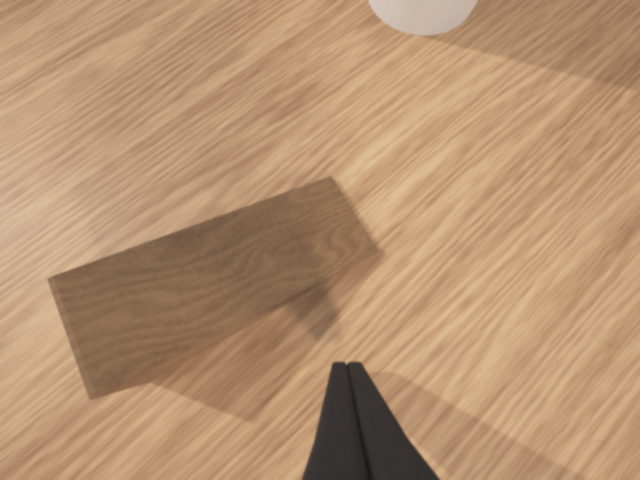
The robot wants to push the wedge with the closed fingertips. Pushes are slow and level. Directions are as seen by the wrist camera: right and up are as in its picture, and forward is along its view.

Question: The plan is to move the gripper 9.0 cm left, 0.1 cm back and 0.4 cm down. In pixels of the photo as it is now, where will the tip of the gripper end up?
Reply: (102, 382)

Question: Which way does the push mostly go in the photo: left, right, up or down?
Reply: left

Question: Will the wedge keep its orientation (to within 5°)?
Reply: No.
